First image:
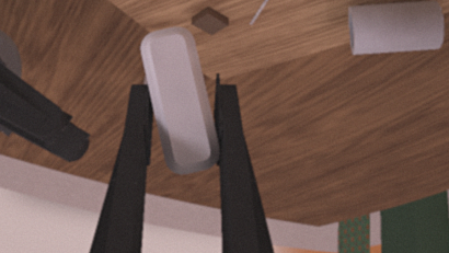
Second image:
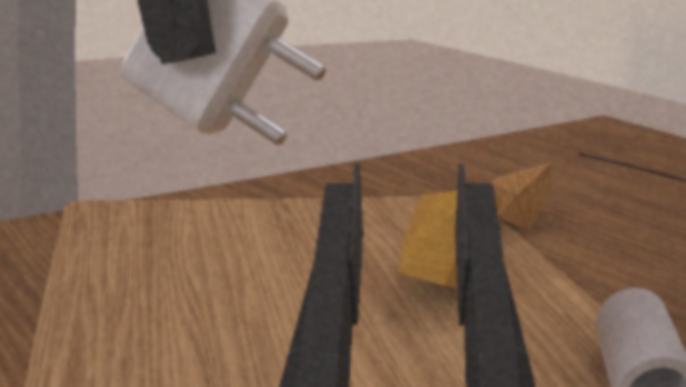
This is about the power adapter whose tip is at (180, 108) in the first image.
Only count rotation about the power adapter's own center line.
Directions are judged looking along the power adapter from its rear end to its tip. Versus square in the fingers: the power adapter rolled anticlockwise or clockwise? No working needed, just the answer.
Anticlockwise
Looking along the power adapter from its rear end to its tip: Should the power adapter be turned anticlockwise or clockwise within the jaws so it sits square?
Clockwise
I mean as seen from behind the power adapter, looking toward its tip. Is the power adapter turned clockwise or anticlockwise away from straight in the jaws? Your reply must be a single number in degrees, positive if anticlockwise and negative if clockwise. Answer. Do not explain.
12.9
